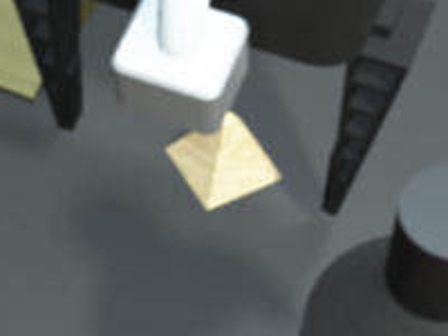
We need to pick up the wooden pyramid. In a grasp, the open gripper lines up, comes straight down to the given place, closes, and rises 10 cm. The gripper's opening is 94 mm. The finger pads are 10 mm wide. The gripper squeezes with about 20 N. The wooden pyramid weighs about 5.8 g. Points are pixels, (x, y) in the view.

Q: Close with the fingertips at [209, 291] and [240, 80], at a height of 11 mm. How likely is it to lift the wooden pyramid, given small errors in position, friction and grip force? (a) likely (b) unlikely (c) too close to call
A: c
